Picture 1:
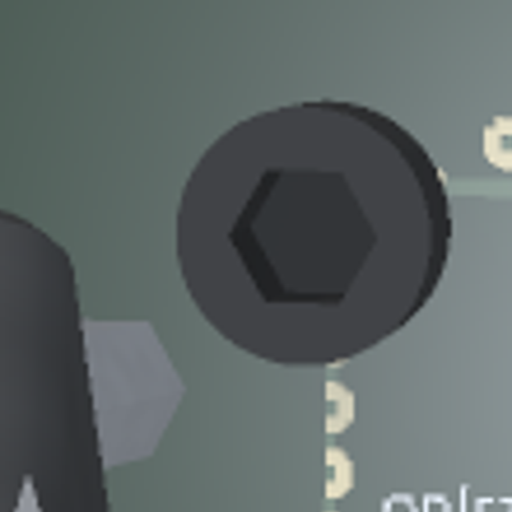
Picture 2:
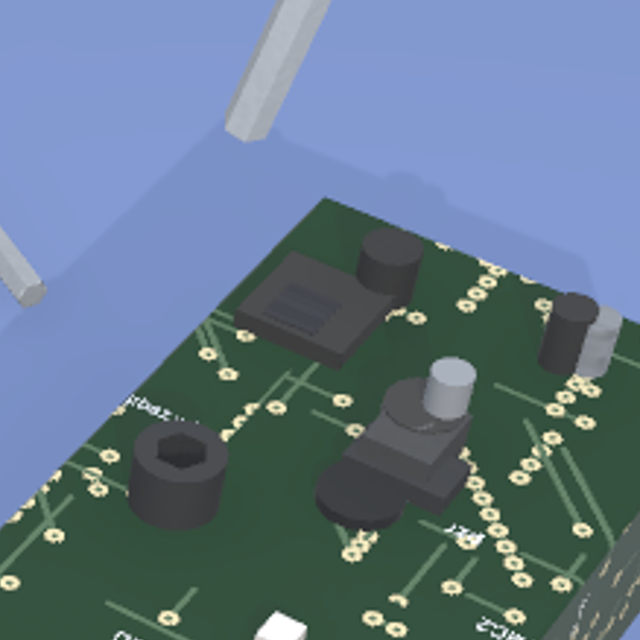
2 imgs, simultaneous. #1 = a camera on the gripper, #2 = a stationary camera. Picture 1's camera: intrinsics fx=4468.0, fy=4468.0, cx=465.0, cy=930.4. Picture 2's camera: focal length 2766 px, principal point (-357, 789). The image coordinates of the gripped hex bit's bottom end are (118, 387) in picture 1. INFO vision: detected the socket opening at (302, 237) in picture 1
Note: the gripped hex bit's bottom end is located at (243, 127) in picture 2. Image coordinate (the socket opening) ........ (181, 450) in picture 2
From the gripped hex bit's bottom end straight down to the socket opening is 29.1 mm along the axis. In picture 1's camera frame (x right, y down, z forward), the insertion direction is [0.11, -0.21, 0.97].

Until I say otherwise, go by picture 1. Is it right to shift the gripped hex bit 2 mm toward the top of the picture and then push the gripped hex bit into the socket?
Not yet. Tilt the gripped hex bit's tail end 13 deg right, pivoting on its tip. Then make that move, and push it straight in.
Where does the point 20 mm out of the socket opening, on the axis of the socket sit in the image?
(182, 287)
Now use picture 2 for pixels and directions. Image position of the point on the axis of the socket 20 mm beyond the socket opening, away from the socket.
(216, 243)
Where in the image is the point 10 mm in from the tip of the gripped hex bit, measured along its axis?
(295, 18)
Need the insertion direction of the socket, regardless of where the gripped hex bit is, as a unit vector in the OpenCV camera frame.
[0.02, 0.66, 0.75]
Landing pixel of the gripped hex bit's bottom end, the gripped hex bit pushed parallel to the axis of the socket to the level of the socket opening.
(189, 439)
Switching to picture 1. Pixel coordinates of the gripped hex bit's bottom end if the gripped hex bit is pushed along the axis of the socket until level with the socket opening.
(306, 291)
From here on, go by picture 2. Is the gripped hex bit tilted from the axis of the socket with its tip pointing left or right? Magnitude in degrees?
Left, 12 deg
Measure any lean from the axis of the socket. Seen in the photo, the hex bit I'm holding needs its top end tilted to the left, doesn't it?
Yes
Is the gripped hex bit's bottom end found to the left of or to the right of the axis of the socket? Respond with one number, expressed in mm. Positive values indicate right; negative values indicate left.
+1
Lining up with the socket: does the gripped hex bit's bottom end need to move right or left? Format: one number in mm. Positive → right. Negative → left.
-1
